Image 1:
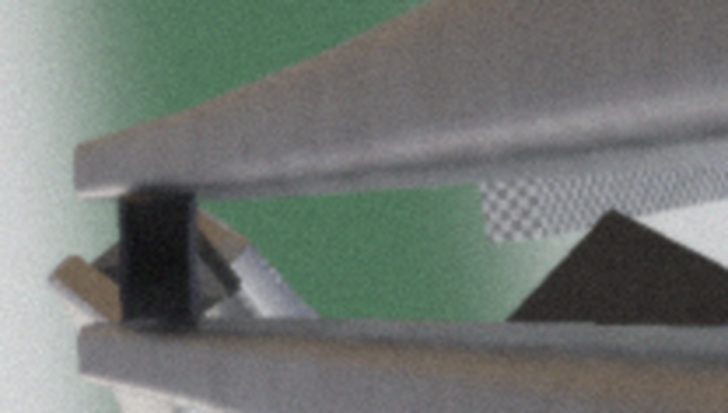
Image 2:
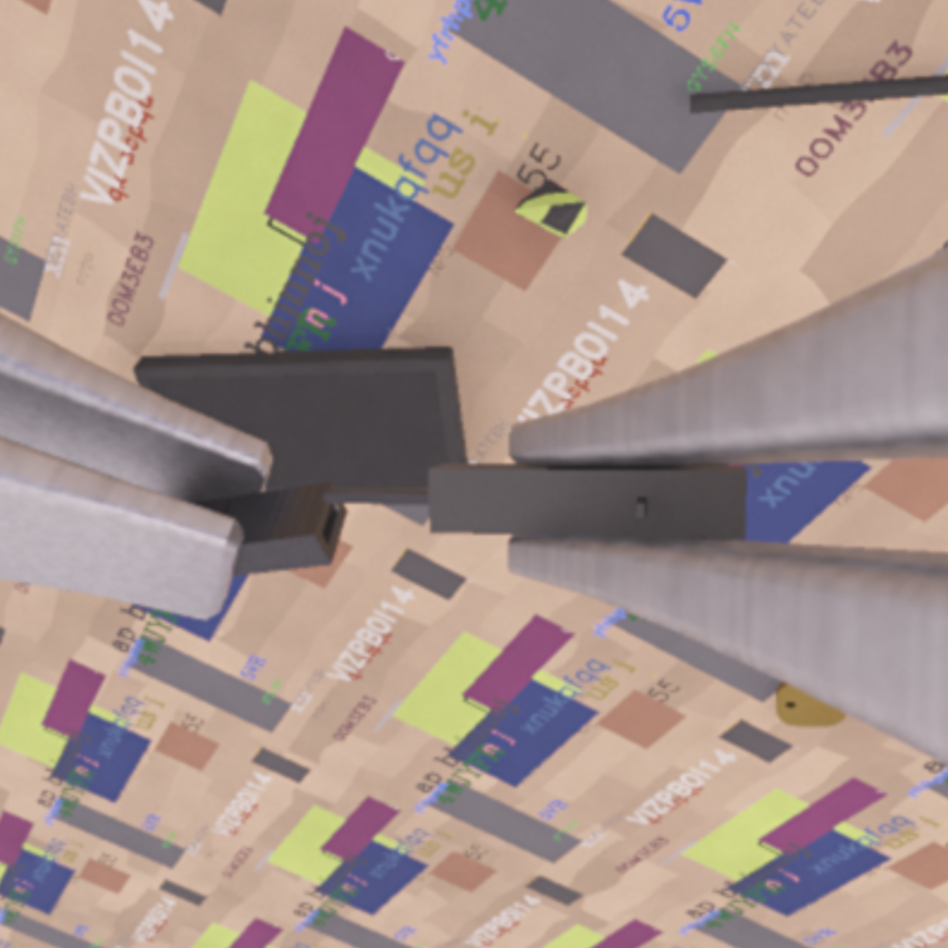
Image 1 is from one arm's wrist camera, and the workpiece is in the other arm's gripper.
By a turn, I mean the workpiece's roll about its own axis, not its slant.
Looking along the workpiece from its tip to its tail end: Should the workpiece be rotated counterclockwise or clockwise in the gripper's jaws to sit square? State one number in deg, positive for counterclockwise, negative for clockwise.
7
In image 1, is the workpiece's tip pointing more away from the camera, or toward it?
Toward
